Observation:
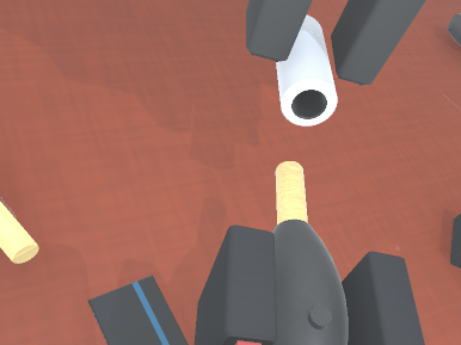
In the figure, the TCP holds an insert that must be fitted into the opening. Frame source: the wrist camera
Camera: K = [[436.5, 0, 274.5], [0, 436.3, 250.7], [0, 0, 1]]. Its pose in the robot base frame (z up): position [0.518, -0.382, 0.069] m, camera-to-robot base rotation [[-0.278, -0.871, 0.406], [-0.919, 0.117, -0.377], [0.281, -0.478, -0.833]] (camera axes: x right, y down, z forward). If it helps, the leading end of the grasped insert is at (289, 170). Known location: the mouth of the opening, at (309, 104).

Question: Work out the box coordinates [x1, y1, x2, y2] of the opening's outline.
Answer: [293, 91, 325, 118]
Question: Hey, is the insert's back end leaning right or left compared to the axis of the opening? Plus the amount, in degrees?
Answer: left, 2°
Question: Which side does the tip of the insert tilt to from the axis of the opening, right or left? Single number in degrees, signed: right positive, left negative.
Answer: 2
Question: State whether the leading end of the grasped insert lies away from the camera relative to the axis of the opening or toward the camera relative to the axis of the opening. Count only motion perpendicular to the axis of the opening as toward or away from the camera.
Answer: away
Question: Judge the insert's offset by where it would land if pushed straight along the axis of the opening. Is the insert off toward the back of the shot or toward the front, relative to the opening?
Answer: Toward the back
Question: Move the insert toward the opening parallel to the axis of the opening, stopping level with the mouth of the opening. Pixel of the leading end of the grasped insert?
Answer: (285, 139)
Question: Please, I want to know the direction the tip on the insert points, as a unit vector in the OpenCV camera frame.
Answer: [-0.02, -0.81, 0.58]
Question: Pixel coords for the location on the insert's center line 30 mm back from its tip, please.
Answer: (297, 296)
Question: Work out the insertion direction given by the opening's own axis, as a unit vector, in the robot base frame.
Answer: [0.97, -0.25, -0.08]
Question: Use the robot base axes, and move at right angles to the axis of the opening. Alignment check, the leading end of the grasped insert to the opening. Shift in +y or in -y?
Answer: -y
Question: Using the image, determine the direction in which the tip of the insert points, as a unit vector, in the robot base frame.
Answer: [0.95, -0.29, -0.10]
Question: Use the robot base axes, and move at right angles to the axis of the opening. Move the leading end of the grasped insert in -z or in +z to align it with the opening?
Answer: +z
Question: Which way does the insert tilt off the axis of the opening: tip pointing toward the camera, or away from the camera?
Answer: away
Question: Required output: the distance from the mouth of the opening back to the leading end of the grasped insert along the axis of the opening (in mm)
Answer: 9.4 mm
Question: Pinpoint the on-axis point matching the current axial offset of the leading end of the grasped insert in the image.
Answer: (314, 136)
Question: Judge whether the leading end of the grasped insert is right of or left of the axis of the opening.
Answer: left
